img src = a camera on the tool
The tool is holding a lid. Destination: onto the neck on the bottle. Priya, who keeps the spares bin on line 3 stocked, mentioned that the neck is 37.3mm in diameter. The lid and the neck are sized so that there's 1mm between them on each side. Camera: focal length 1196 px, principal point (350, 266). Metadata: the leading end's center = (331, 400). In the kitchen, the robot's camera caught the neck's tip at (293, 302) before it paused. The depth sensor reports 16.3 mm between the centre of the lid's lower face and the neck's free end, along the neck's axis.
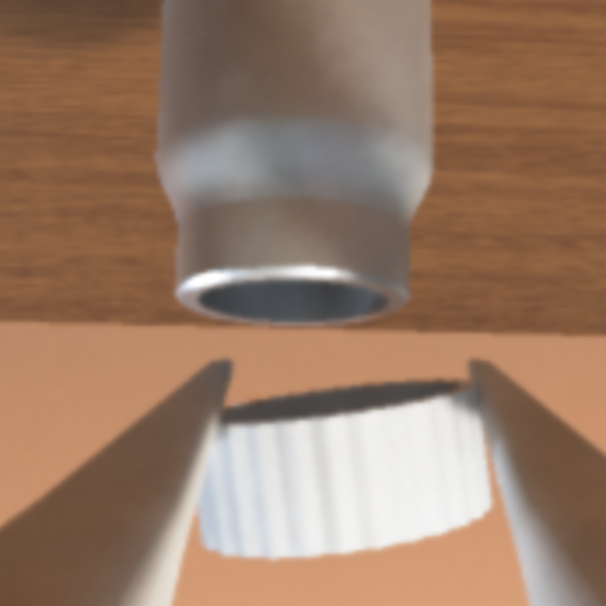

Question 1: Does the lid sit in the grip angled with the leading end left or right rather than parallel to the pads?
Left
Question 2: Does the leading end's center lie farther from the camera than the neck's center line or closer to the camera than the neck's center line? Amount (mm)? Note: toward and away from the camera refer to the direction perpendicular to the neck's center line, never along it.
Unclear from this view: probably between 12.0 mm closer and 1.0 mm closer. A closer look or another angle would help.
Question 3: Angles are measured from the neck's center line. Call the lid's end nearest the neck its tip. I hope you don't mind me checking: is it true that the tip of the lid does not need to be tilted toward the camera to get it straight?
Yes
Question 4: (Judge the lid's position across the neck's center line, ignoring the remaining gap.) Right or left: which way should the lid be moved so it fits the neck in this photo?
left
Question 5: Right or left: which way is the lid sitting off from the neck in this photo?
right
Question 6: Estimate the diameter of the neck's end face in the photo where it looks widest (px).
224 px
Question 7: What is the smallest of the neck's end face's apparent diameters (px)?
51 px
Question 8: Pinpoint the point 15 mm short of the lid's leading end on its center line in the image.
(344, 498)
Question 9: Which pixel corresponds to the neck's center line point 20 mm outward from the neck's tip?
(291, 427)
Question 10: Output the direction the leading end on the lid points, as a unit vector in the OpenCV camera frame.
[-0.13, -0.99, 0.01]
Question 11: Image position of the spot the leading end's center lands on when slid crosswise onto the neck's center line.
(291, 403)
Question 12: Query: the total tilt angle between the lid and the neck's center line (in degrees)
16 degrees
